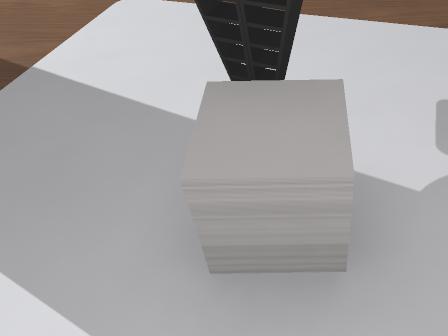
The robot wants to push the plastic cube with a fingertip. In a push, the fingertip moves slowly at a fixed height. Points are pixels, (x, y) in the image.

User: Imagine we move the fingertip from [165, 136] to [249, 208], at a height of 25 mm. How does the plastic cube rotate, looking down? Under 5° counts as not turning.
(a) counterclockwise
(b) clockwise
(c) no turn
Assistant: a
